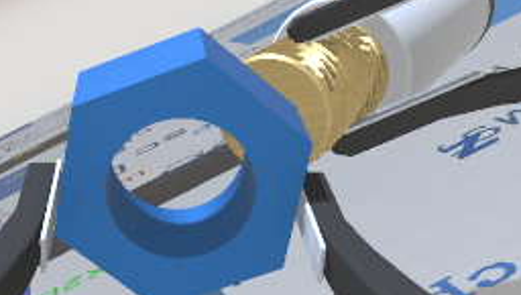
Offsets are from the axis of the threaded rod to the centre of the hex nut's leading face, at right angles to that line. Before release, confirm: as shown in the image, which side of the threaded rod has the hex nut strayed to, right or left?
Left
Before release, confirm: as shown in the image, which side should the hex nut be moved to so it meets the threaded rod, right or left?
Right
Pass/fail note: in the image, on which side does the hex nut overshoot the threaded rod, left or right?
Left
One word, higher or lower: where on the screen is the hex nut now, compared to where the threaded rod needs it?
lower
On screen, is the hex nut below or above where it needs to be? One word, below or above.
below
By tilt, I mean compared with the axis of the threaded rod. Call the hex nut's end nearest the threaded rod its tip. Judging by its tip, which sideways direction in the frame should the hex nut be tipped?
Right
